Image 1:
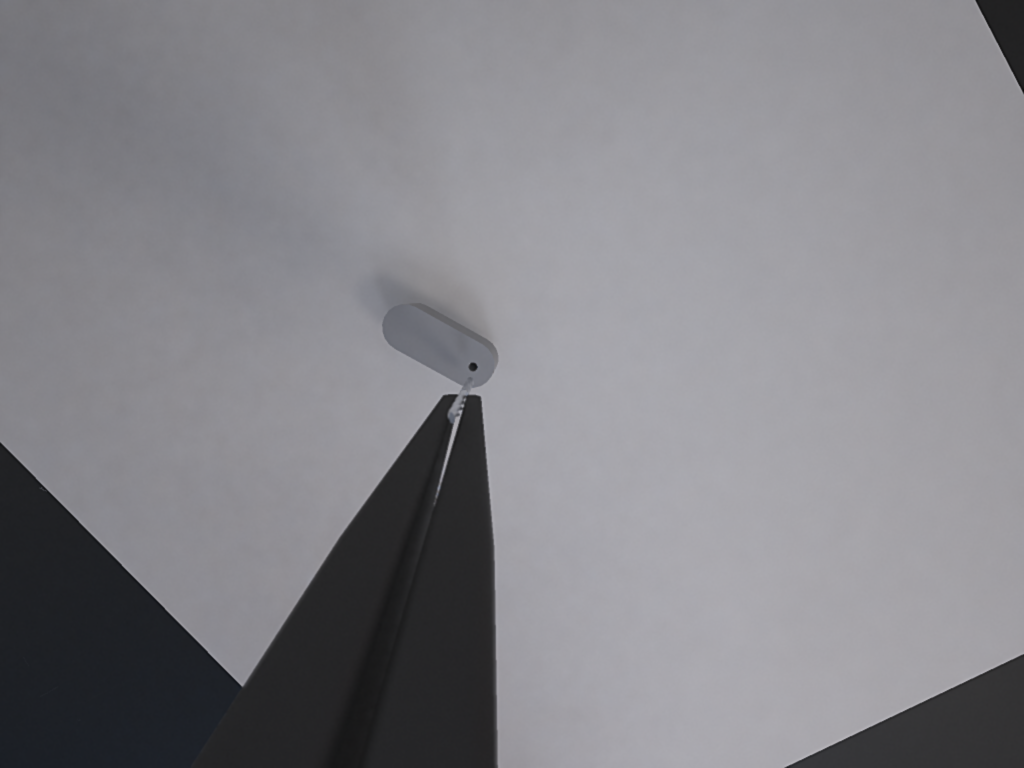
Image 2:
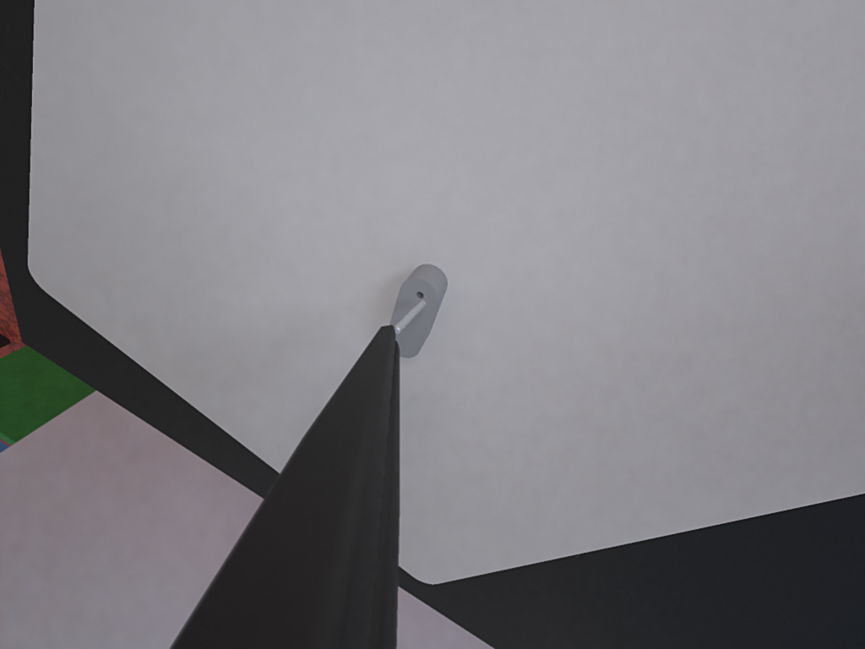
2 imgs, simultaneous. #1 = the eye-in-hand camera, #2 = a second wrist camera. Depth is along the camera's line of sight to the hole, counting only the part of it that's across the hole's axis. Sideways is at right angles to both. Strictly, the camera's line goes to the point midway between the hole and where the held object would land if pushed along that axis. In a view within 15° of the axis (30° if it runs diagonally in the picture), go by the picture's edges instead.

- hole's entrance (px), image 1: (472, 366)
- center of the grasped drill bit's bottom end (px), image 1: (470, 381)
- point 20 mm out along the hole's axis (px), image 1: (464, 376)
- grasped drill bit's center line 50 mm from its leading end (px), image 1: (456, 409)
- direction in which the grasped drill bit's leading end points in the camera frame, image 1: [-0.02, -0.17, 0.99]
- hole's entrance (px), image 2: (419, 295)
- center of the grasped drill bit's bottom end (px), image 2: (422, 302)
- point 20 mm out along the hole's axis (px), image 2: (403, 317)
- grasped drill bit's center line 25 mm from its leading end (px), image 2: (397, 328)
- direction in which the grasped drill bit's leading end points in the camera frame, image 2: [0.36, -0.45, 0.82]
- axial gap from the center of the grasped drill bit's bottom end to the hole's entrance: 7.6 mm
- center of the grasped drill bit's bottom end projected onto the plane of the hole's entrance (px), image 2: (428, 294)
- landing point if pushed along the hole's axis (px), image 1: (473, 377)

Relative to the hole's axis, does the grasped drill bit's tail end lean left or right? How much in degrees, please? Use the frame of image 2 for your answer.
left, 5°

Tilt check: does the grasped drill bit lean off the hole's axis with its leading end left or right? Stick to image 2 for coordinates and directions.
right

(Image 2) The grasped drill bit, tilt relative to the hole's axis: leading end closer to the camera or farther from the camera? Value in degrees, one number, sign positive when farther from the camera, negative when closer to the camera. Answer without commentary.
1

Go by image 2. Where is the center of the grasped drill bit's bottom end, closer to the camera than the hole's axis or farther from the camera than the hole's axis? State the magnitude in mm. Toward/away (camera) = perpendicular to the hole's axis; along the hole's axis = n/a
closer, 2.9 mm

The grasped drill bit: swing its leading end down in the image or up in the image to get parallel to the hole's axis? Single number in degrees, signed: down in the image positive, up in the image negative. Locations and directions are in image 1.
-3
